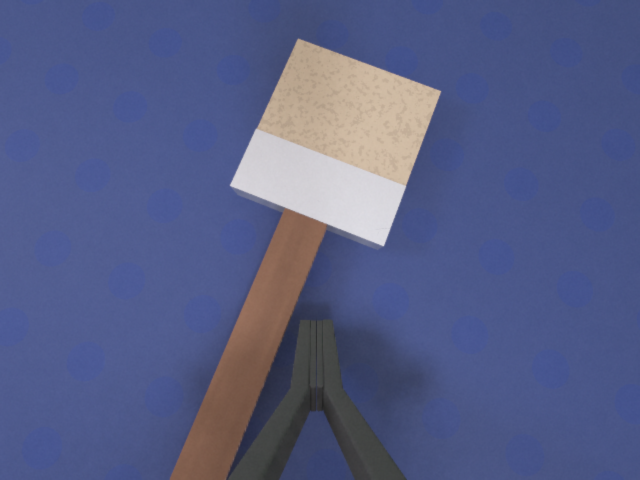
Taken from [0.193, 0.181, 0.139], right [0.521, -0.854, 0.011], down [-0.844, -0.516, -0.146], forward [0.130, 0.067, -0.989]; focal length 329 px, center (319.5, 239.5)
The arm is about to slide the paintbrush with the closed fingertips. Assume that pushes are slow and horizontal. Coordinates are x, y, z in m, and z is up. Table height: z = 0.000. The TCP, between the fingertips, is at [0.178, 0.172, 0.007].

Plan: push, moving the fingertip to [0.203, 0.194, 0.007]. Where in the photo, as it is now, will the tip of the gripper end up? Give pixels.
[303, 250]

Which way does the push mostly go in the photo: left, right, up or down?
up

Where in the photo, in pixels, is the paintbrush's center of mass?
[310, 209]

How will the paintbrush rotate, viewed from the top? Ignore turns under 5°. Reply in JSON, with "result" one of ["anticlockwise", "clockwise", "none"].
{"result": "clockwise"}
